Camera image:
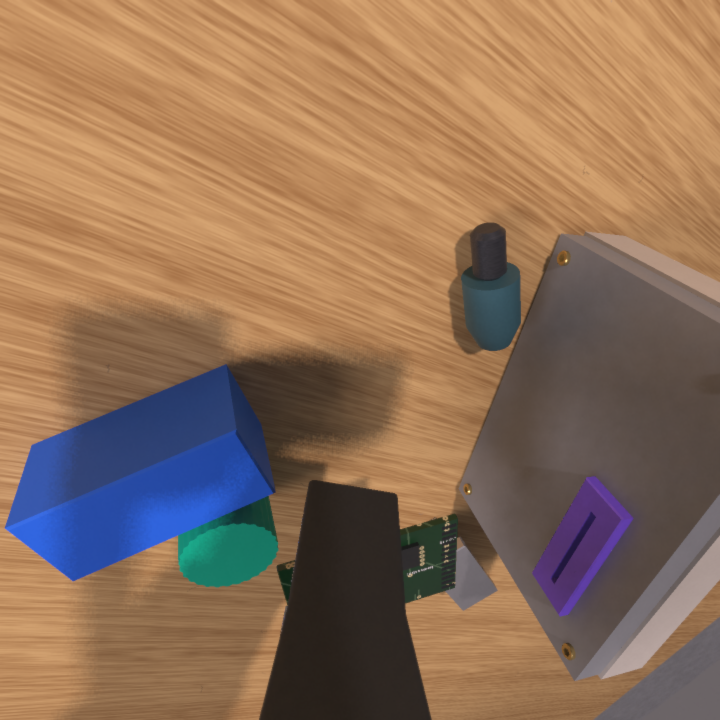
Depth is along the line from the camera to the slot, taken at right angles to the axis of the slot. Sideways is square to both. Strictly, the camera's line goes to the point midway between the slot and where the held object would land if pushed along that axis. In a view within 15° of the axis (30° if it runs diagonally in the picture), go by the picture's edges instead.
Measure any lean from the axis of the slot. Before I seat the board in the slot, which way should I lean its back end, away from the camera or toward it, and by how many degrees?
Toward the camera, by 14 degrees.

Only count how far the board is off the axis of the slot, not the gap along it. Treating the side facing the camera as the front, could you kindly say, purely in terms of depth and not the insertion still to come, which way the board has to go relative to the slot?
Toward the back

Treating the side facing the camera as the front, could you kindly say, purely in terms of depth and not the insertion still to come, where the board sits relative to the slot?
In front of it

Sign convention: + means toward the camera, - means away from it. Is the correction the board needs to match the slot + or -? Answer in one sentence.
The correction is -.

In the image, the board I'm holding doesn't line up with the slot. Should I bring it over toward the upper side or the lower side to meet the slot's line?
lower

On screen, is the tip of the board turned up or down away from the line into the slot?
up

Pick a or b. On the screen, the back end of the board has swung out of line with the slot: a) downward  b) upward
a
